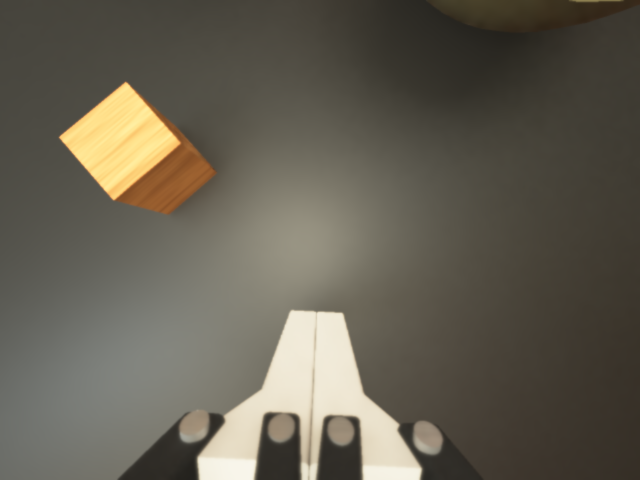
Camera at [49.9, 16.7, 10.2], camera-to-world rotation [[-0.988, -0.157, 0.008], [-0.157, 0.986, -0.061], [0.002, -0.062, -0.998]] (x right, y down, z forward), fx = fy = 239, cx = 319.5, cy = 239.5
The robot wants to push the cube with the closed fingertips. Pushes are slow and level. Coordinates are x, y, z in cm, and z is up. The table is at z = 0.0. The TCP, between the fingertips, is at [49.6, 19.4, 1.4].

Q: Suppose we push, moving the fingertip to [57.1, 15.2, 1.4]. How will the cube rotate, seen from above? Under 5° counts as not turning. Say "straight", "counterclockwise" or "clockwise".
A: clockwise

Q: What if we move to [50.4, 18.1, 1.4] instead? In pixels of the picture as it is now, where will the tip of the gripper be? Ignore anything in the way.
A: [298, 290]

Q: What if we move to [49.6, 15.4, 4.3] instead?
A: [339, 206]

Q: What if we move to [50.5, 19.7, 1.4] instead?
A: [289, 336]

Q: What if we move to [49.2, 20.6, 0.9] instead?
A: [321, 360]

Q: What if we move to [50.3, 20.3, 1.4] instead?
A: [290, 353]
